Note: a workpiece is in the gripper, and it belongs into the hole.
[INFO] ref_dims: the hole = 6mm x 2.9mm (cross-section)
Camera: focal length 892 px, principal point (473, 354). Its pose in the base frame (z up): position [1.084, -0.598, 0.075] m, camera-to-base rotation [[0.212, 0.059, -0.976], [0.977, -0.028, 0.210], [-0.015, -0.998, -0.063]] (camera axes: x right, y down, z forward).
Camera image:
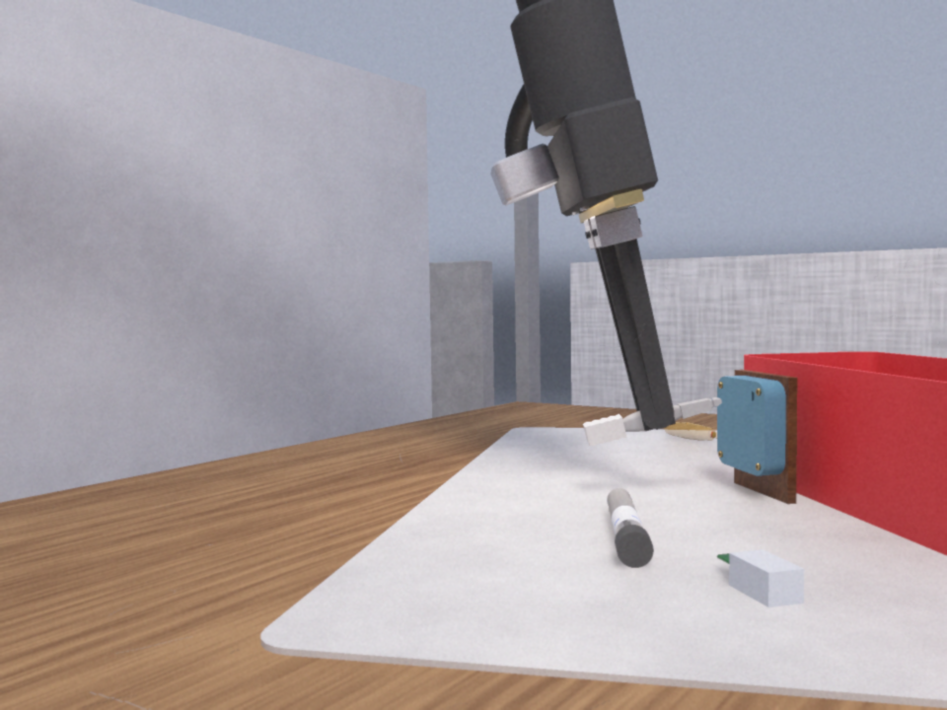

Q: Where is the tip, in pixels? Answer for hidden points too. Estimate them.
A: (721, 401)
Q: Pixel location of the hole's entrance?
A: (752, 396)
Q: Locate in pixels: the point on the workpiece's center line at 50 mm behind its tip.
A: (635, 422)
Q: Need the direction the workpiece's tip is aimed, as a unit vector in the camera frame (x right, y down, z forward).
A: [0.97, -0.24, -0.01]
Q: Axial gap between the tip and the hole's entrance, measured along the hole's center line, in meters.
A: 0.012 m
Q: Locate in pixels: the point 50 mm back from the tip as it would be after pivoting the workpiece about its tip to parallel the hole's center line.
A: (638, 404)
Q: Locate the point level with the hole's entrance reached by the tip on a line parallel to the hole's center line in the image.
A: (741, 400)
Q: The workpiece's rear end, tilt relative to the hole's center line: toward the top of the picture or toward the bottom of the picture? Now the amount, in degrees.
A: Down, 12°
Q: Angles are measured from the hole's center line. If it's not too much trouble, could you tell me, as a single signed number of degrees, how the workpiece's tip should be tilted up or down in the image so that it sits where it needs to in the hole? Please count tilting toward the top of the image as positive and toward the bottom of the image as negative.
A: -12°
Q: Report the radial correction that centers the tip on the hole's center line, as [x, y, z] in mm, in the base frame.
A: [12.5, 0.1, 3.5]
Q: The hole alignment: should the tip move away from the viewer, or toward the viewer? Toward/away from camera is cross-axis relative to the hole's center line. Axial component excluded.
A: Toward
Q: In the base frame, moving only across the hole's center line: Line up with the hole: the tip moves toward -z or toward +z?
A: +z
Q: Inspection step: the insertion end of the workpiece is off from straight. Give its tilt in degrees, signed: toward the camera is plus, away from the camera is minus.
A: 14°
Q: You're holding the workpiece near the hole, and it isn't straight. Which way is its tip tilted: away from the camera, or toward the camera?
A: toward
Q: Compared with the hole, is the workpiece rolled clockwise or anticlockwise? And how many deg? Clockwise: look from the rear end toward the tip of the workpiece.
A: Can't tell exactly from this view: somewhere between 16° clockwise and 31° anticlockwise. A closer look or another angle would help.
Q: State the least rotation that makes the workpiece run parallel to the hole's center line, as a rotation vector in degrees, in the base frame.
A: [-13, 0, 12]
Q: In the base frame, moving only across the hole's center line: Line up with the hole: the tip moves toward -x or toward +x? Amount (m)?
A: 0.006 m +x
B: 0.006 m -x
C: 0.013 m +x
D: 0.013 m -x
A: C
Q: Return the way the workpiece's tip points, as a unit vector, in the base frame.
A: [0.20, 0.95, 0.23]
